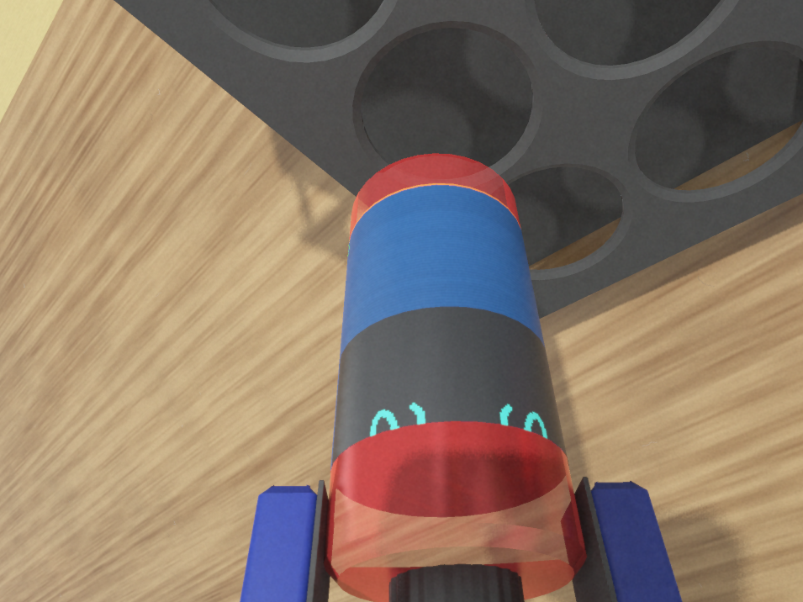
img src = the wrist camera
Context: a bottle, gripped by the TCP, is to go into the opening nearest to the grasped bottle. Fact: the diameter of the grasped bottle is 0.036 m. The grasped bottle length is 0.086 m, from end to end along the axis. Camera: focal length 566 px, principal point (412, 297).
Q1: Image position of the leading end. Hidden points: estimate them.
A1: (433, 216)
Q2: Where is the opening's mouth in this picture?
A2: (447, 117)
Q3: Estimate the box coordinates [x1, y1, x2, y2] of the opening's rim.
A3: [361, 31, 533, 185]
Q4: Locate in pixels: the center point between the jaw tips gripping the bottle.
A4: (450, 501)
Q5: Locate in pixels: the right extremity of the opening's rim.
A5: (534, 108)
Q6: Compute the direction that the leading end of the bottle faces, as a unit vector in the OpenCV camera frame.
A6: [-0.02, -0.77, 0.64]
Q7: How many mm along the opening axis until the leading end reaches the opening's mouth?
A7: 23.6 mm
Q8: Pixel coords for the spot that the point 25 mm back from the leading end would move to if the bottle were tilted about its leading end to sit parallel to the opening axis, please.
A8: (438, 303)
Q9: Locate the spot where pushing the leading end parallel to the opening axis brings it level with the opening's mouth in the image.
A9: (429, 151)
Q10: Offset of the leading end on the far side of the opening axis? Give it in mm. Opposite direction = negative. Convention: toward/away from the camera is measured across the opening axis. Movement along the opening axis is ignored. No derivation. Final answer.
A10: +9.2
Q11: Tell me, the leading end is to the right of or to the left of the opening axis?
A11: left
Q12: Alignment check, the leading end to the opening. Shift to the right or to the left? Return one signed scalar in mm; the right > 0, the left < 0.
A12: +4.8
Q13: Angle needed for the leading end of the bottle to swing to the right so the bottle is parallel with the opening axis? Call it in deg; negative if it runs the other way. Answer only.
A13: 0
